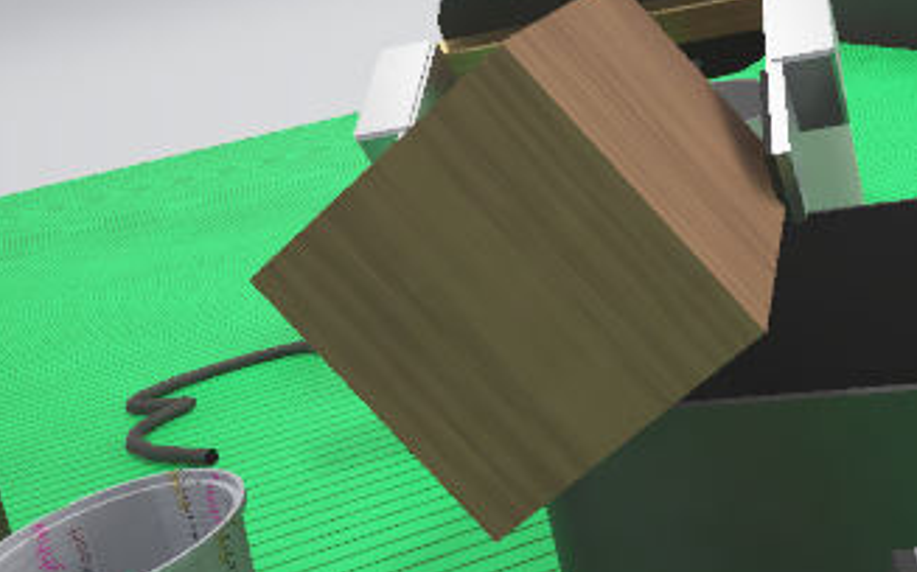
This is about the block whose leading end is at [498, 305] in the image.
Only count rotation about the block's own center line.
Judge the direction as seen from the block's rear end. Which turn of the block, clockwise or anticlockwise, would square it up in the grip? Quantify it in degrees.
anticlockwise, 30°
